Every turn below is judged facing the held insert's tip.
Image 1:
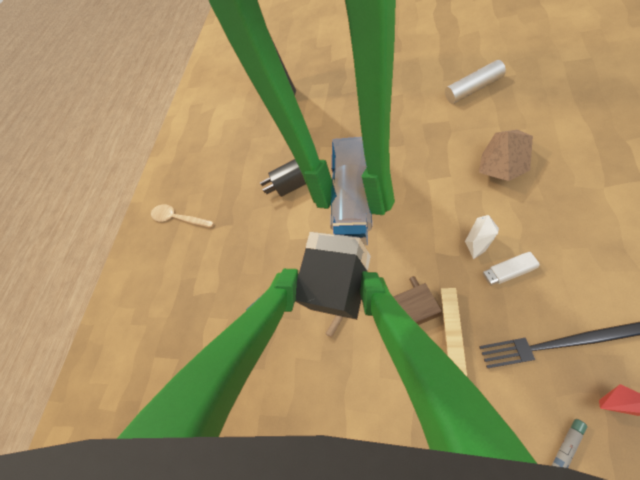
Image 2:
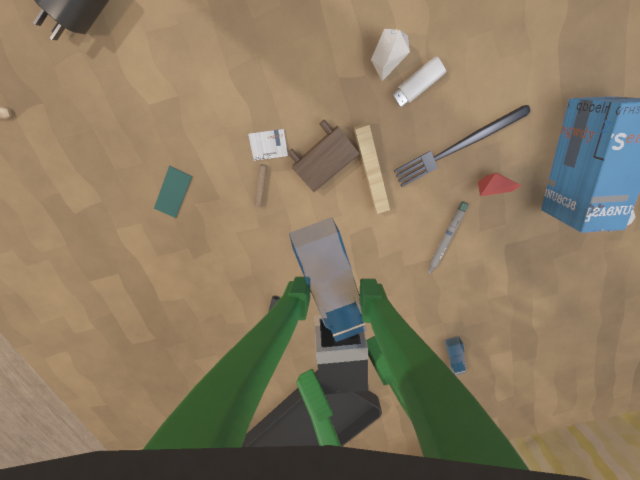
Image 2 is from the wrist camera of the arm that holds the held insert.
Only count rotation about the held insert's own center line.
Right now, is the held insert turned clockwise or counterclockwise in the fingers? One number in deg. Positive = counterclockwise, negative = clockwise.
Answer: -14
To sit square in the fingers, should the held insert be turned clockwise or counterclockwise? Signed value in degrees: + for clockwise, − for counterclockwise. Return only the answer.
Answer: -14
